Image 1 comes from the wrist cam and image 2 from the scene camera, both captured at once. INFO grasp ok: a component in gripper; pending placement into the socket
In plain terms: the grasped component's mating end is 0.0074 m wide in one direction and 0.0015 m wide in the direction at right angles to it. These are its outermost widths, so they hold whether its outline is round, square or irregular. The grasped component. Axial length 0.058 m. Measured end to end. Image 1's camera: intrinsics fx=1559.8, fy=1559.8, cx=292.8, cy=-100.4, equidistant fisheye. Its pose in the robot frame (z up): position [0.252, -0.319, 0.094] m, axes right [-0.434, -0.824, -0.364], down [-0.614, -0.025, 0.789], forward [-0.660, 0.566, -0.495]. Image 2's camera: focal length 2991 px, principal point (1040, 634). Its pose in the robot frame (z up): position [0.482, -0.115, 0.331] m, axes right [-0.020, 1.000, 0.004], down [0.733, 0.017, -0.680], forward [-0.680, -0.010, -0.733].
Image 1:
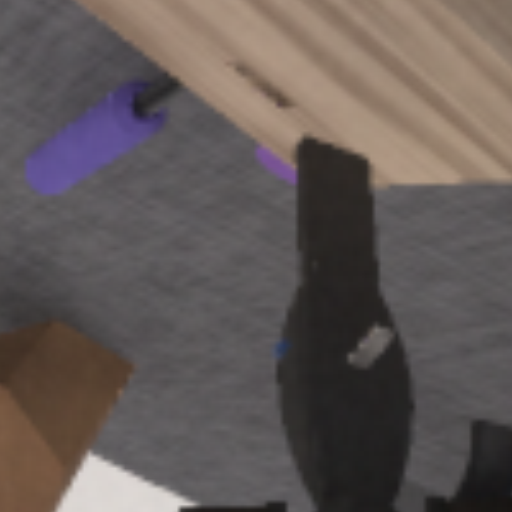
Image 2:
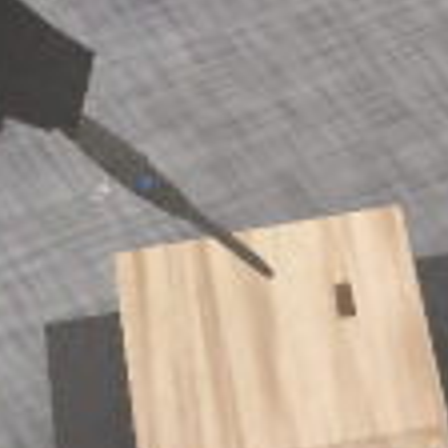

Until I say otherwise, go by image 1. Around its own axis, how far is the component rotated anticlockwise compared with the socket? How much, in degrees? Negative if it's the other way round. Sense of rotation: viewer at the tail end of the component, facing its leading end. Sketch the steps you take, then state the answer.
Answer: Across its leading end, its midline runs from (298, 138) to (365, 163)
Matched to the socket, that would run from (308, 129) to (356, 171)
So it's rolled about 23° anticlockwise
Answer: +23
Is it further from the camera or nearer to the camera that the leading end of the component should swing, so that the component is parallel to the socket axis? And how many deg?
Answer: Nearer, 29°
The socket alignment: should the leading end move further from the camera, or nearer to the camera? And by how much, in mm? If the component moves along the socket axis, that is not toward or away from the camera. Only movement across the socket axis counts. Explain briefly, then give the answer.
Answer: Image 1: leading end at (332, 151), socket at (262, 87)
Image 2: leading end at (263, 266), socket at (344, 299)
Let g be the gap along the axis, d the offset away from image 1's camera, and s the offset to the right in image 1
s ≈ 8.9 mm
In image 1 it looks 3.0 mm out along the axis: 0.92 g + 0.39 d - 0.01 s = 3.0
In image 2 it looks -10.7 mm across the axis (right is positive): 0.82 d - 0.58 s = -10.7
Solving: g = 6.2 mm, d = -6.8 mm
Answer: Further, 6.8 mm
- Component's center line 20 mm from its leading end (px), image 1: (340, 303)
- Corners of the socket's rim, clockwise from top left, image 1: (227, 65), (243, 64), (297, 107), (281, 109)
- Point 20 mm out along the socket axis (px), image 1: (187, 257)
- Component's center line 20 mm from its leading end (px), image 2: (167, 195)
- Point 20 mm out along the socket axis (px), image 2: (321, 195)
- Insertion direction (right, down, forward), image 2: [0.00, 0.68, 0.73]
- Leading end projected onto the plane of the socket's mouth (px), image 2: (270, 298)
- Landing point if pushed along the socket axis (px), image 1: (354, 96)
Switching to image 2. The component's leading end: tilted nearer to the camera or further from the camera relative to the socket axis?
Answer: Further
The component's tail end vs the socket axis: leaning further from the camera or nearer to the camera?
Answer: Nearer
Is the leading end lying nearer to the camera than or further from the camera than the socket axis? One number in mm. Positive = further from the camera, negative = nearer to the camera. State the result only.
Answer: +3.5
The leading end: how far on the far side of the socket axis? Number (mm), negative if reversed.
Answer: +3.5
